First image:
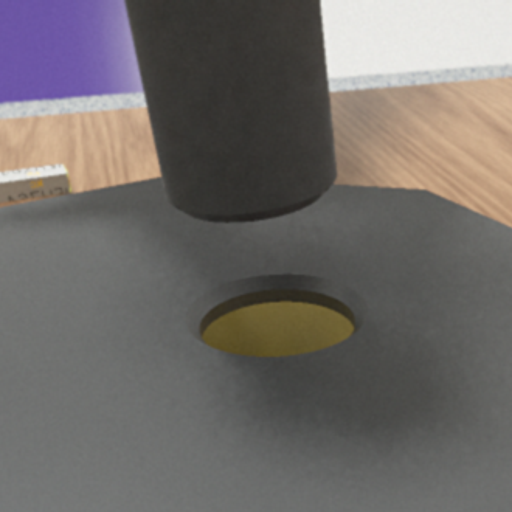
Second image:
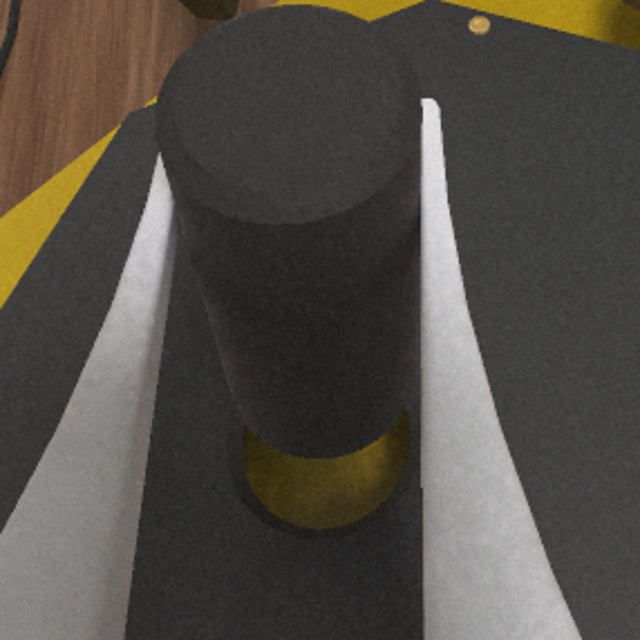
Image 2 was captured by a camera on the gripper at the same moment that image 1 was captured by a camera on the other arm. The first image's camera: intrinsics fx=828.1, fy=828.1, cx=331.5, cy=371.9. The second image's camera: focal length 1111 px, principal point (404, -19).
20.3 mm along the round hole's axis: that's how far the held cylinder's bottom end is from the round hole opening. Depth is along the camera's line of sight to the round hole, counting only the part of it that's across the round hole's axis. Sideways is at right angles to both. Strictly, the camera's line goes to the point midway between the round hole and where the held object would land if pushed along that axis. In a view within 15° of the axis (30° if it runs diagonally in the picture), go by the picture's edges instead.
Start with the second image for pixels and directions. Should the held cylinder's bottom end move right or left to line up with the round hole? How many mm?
2.8 mm left

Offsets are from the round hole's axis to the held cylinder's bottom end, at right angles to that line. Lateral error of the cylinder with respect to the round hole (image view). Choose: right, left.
Right

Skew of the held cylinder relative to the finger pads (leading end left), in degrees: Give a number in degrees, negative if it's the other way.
0.0

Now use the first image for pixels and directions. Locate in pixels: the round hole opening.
(276, 311)

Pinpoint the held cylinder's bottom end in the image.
(253, 195)

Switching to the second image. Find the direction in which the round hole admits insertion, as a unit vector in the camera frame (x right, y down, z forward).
[0.07, 0.66, 0.75]

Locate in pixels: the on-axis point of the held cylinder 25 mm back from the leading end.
(312, 283)

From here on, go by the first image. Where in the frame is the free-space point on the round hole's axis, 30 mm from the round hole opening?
(265, 126)

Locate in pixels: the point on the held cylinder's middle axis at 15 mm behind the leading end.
(237, 92)

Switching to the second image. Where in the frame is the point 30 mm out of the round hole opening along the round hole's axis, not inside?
(294, 349)

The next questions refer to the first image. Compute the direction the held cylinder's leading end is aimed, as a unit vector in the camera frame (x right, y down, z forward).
[0.10, 0.85, 0.53]

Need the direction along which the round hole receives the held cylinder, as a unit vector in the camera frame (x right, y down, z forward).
[0.02, 0.86, 0.51]

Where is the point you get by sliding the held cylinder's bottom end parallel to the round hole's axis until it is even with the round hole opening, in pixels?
(262, 316)

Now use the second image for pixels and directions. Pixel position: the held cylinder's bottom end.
(323, 368)

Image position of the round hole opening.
(324, 432)

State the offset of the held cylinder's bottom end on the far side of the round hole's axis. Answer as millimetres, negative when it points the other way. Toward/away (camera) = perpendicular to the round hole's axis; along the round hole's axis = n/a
+0.5

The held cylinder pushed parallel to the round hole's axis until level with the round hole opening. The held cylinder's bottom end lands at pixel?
(341, 422)

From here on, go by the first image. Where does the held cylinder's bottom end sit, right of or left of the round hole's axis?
left

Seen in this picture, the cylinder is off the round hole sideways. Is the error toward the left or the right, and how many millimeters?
Toward the left, 2.4 mm
